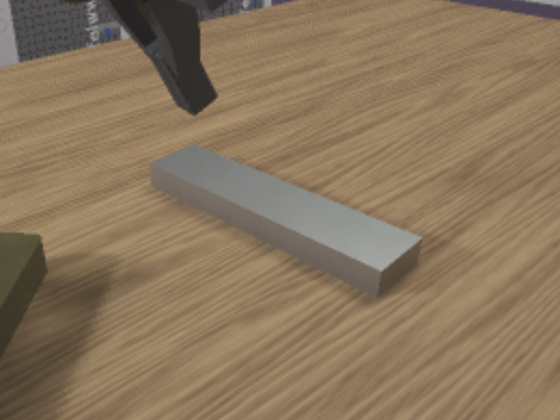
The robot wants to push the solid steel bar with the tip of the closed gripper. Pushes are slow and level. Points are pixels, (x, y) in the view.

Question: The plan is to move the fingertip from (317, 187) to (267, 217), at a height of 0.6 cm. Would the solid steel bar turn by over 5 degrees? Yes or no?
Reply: Yes
